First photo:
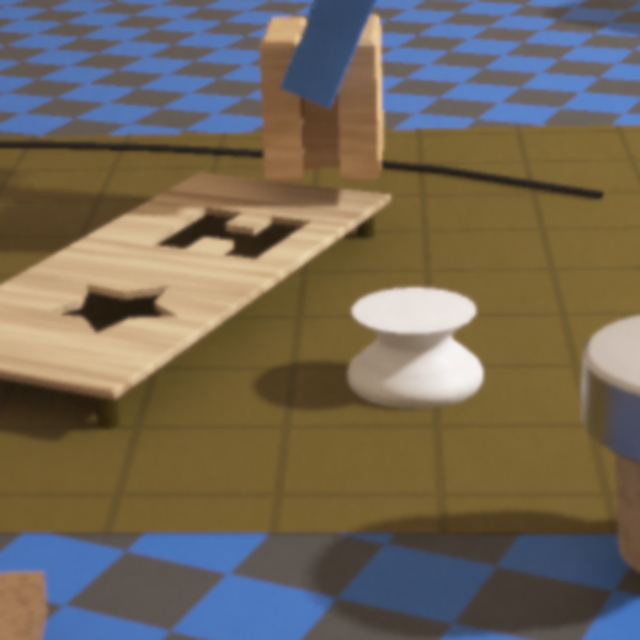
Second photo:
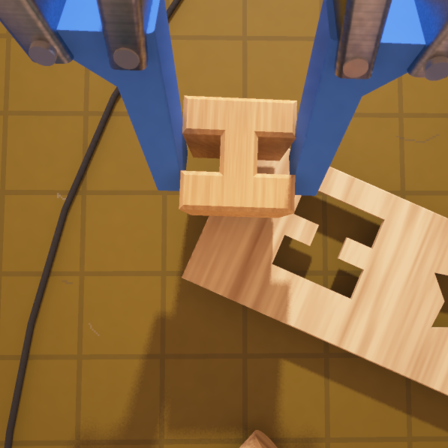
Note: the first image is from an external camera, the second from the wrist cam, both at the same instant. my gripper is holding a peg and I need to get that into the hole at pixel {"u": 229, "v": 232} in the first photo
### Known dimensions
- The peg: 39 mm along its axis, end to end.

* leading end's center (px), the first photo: (325, 164)
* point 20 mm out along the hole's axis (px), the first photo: (226, 160)
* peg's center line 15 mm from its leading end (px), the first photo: (323, 113)
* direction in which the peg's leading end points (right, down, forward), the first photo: [0.05, 0.95, 0.31]
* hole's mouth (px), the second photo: (328, 241)
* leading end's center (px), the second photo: (236, 173)
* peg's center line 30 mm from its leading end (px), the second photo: (238, 159)
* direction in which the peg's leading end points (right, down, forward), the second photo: [-0.04, 0.06, 1.00]
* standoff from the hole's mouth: 7.9 mm
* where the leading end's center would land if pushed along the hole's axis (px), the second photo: (235, 176)
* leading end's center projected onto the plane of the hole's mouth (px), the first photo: (326, 190)

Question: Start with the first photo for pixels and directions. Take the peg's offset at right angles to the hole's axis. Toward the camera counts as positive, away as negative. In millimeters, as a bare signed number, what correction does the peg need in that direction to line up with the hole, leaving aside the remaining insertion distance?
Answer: 33.6

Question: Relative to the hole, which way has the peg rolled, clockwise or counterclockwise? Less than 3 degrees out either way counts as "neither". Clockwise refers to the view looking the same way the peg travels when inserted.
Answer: counterclockwise

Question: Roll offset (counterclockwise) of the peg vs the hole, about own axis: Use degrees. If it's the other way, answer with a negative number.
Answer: 22

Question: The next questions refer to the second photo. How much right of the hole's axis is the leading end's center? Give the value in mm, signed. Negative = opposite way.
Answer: -35.3

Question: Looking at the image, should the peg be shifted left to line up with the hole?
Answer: No

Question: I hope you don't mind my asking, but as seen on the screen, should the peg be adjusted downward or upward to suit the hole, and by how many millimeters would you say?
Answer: Downward, 24.8 mm
